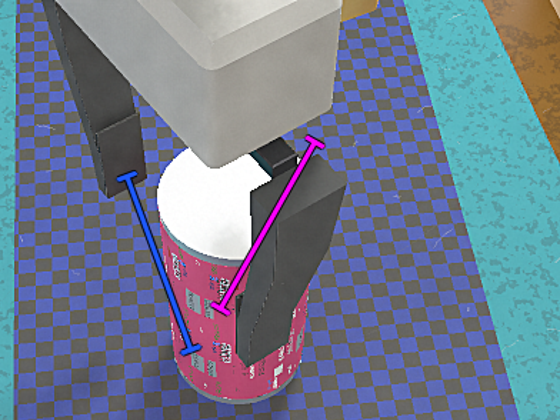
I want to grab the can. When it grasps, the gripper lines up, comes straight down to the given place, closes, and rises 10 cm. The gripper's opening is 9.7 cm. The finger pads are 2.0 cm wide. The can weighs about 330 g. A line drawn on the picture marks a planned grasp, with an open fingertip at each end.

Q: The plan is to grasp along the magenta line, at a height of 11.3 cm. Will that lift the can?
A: Yes
